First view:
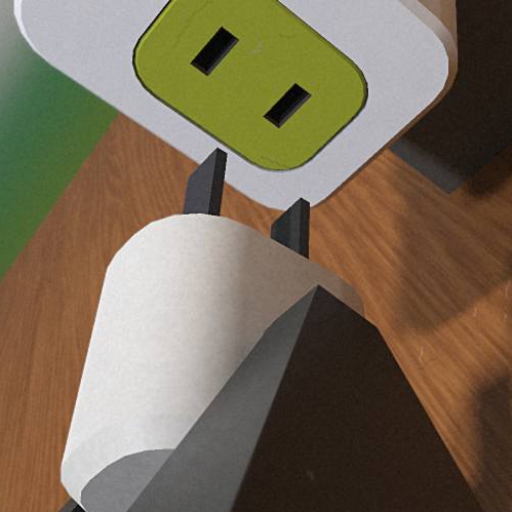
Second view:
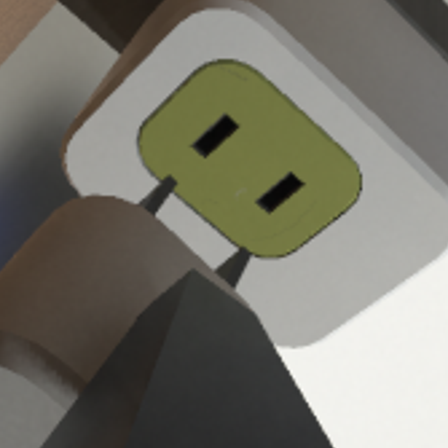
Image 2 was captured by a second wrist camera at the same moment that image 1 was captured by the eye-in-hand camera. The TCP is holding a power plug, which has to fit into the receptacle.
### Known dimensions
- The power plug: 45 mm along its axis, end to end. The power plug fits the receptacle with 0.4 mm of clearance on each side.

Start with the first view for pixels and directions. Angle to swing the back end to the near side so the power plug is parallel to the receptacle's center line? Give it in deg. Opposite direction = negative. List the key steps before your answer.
If it were straight, the power plug would be seen about 39° from end-on
It's seen about 42° from end-on
Its back end leans 42 - 39 = 3° to the far side, so its tip points to the near side
Answer: 3
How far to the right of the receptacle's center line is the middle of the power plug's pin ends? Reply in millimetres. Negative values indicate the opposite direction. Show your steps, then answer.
Tip at (250, 188), receptacle at (251, 79)
Gap along the axis ≈ 21.2 mm
Pushed straight in, it lands at (272, 98)
Its miss has a component of 24.9 px right
Scale that way ≈ 7.14 px/mm
Offset = 24.9 / 7.14 = 3.5 mm
Answer: 3.5
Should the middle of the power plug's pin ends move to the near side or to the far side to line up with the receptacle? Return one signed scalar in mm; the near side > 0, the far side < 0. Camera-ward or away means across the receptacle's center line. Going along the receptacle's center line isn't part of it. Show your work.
The first view: tip at (250, 188), receptacle at (251, 79)
The second view: tip at (195, 227), receptacle at (247, 164)
Let g be the gap along the axis, d the offset away from the first view's camera, and s the offset to the right in the first view
s ≈ 3.5 mm
In the first view it looks 13.0 mm out along the axis: 0.54 g + 0.84 d - 0.02 s = 13.0
In the second view it looks 9.4 mm out along the axis: 0.53 g - 0.85 d - 0.02 s = 9.4
Solving: g = 21.1 mm, d = 2.0 mm
Answer: 2.0
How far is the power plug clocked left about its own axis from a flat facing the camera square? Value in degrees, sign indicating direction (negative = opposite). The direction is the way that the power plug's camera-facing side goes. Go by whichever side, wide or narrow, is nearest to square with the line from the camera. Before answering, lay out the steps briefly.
Across its tip, its midline runs from (202, 160) to (295, 214)
Square to the camera, that would run from (193, 182) to (306, 194)
So it's rolled about 32° right
Answer: -32
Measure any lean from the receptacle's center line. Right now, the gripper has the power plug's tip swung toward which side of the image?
Left
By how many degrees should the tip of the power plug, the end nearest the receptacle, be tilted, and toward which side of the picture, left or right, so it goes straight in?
6° to the right
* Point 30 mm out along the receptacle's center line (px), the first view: (213, 213)
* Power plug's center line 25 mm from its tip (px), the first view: (236, 343)
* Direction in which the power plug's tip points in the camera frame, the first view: [-0.05, -0.74, 0.67]
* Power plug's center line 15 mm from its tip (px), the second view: (155, 291)
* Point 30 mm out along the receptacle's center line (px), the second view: (202, 292)
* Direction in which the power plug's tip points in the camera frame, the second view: [0.22, -0.51, 0.83]
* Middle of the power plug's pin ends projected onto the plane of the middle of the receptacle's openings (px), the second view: (229, 144)
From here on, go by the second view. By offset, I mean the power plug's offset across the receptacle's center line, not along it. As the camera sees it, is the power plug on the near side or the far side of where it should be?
the near side
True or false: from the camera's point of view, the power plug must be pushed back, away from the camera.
True
